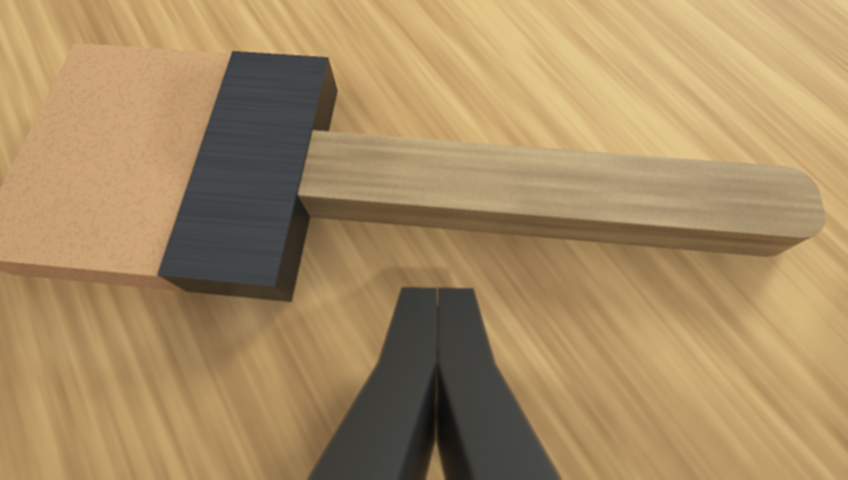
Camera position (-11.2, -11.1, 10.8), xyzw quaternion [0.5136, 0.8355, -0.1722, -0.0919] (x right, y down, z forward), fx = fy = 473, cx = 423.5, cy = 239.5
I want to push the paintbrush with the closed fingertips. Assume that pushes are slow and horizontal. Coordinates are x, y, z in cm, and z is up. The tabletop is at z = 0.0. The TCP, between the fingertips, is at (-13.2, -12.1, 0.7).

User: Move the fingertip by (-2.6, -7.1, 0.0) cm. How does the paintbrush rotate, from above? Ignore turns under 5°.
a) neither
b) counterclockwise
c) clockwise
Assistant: a

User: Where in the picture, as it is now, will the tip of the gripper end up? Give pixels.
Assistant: (240, 115)
